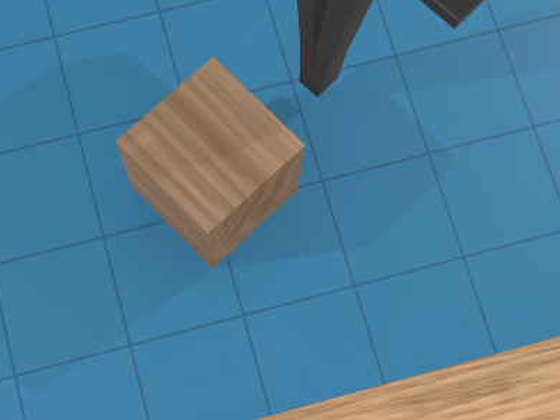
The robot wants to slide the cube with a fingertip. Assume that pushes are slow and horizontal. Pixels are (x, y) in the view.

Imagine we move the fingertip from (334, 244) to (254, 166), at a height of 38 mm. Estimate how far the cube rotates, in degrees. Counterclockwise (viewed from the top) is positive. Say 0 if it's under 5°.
8
